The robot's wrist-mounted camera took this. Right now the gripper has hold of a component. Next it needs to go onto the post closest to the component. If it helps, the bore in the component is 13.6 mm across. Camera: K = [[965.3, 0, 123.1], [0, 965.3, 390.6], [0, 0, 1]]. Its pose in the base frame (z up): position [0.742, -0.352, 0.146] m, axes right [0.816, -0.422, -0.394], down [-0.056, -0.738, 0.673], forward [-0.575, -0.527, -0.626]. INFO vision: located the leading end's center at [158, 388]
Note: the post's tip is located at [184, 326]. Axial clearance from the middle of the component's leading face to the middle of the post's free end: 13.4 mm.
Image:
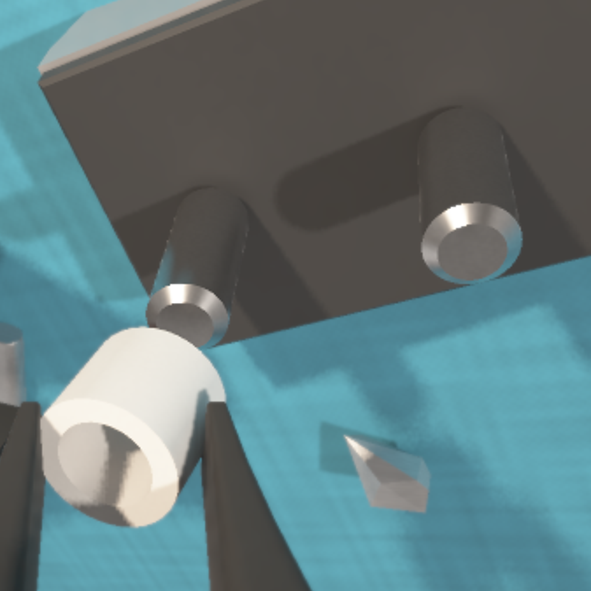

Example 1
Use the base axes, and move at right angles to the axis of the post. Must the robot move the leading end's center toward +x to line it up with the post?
yes
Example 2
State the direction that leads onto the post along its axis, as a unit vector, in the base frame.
[-0.22, 0.00, -0.98]
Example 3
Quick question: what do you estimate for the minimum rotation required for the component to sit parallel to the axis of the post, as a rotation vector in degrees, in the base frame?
[9, 9, -2]
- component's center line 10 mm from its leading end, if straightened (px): [145, 435]
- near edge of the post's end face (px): [190, 303]
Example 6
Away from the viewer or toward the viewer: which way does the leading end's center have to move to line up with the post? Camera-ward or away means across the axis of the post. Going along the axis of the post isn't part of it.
toward
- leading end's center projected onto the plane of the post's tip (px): [174, 333]
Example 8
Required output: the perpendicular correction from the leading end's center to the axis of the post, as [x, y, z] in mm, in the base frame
[2.1, 0.8, -0.5]
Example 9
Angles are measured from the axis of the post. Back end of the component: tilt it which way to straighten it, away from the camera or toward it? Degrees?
Away from the camera, 3°
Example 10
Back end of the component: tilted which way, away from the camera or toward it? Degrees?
Toward the camera, 3°
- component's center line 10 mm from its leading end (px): [131, 427]
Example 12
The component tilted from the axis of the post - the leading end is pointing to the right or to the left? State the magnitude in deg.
13 deg right
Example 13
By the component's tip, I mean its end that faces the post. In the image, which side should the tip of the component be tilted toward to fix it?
Left
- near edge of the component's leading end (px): [174, 332]
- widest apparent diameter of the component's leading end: 142 px
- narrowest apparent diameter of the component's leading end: 107 px
